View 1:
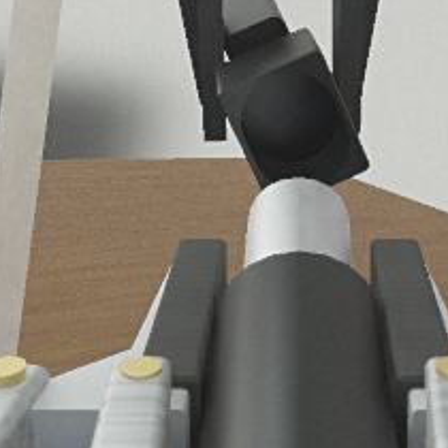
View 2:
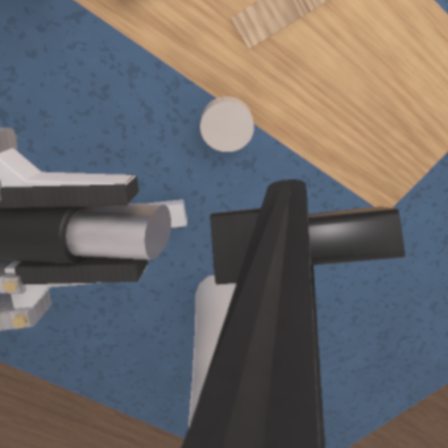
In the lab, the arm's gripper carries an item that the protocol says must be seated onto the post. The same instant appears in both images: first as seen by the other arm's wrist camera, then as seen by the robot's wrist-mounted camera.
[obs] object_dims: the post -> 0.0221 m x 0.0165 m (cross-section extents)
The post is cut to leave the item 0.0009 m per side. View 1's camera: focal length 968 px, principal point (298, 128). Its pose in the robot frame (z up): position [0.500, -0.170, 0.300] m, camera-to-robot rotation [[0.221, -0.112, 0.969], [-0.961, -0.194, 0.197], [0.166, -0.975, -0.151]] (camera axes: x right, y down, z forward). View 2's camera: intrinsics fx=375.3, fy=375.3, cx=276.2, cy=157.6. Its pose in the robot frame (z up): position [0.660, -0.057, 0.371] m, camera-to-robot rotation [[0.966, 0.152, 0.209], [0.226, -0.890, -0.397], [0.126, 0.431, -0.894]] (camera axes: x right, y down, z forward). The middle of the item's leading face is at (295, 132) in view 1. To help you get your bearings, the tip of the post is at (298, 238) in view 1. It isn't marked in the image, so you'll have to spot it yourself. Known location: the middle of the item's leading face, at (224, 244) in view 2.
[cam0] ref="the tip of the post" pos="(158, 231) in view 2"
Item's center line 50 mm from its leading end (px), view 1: (268, 57)
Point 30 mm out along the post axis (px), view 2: (242, 234)
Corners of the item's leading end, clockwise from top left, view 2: (208, 213), (231, 210), (236, 269), (214, 286)
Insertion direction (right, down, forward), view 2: [-0.99, -0.02, 0.12]
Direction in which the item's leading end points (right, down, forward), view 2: [-0.99, 0.12, 0.12]
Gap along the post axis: 25.7 mm
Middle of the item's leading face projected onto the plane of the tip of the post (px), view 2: (148, 240)
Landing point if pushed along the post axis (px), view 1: (295, 195)
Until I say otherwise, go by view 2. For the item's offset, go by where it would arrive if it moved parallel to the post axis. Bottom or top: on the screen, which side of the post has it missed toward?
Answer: bottom
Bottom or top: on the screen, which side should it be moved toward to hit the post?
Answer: top
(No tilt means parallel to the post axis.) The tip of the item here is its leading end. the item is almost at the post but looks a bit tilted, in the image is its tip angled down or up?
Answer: its tip is angled down.
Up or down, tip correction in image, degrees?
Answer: Up 8°
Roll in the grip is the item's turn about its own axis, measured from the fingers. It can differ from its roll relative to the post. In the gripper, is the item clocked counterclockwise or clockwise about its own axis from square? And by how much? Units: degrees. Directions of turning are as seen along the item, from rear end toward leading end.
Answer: Clockwise, 23°
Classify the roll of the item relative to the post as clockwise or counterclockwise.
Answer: Clockwise
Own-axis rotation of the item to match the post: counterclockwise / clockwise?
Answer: Counterclockwise
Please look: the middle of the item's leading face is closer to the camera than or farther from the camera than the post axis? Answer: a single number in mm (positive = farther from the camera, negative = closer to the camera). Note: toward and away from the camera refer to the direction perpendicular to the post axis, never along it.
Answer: -7.2
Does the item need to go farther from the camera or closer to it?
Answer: Farther from the camera, by 7.2 mm.
